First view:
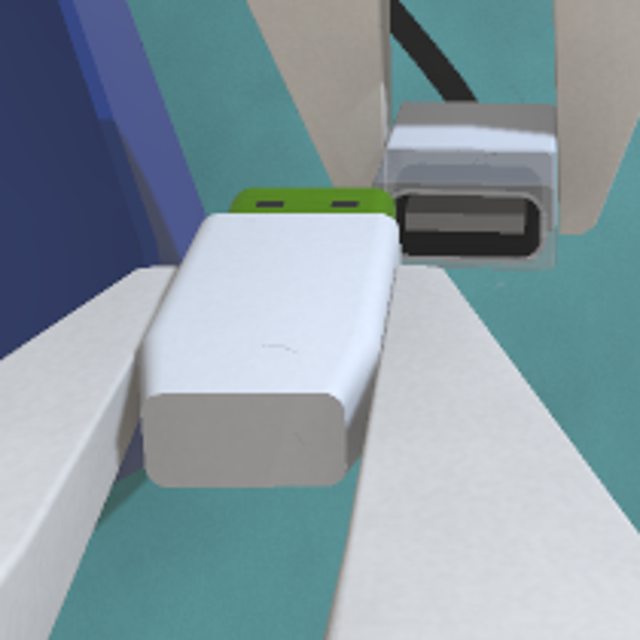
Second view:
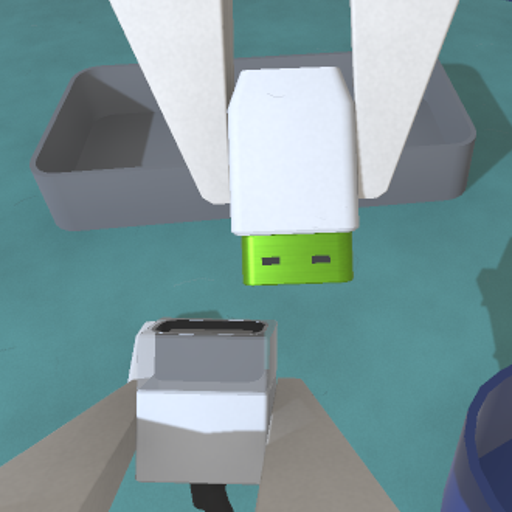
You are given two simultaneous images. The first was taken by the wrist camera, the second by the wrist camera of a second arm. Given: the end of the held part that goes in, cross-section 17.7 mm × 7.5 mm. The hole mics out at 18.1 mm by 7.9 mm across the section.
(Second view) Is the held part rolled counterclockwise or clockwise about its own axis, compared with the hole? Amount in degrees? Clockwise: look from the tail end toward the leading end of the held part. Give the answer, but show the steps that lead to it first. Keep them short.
Across its leading end, its midline runs from (244, 282) to (353, 278)
Matched to the hole, that would run from (244, 282) to (353, 278)
So it's rolled about 0°
So: 0°
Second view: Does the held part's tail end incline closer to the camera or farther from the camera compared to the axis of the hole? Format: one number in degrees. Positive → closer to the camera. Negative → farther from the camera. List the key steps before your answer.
If it were straight, the held part would be seen about 79° from end-on
It's seen about 81° from end-on
Its tail end leans 81 - 79 = 2° farther from the camera, so its leading end points closer to the camera
So: -2
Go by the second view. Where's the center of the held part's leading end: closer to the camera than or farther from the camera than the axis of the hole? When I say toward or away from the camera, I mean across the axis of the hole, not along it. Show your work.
The second view: leading end at (298, 280), hole at (211, 326)
The first view: leading end at (314, 217), hole at (464, 226)
Let g be the gap along the axis, d the offset away from the second view's camera, and s the offset to the right in the second view
s ≈ 14.3 mm
In the second view it looks 6.5 mm out along the axis: 0.96 g + 0.26 d - 0.02 s = 6.5
In the first view it looks 1.7 mm out along the axis: 0.48 g + 0.83 d + 0.27 s = 1.7
Solving: g = 9.2 mm, d = -7.9 mm
So: Closer
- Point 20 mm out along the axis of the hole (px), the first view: (447, 326)
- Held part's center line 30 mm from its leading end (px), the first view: (254, 408)
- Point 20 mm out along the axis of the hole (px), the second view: (213, 210)
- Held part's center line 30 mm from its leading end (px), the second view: (292, 96)
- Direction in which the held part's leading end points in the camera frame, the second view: [0.04, 1.00, -0.03]
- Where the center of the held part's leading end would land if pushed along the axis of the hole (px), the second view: (297, 338)
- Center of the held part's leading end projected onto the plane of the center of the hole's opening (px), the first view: (331, 178)
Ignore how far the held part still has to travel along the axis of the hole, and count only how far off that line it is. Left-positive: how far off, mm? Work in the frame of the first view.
16.4 mm
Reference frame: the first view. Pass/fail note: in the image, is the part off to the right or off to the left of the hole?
Off to the left
